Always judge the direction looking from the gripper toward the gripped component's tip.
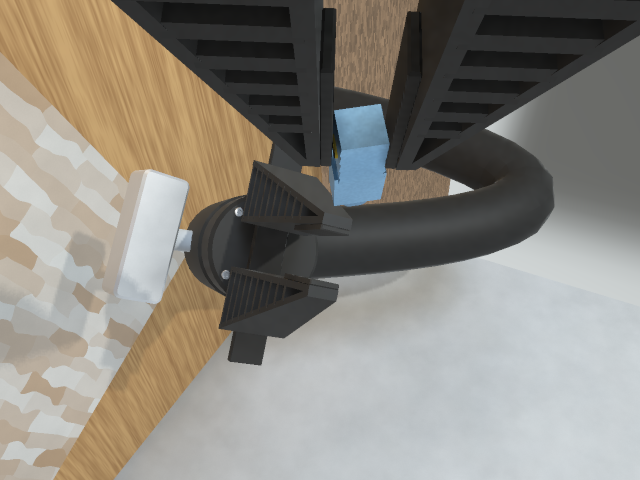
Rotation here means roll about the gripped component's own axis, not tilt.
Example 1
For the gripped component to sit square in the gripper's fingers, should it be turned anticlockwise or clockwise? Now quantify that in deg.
Clockwise, 11°
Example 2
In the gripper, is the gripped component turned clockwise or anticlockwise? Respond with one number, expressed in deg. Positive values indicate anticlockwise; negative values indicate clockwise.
11
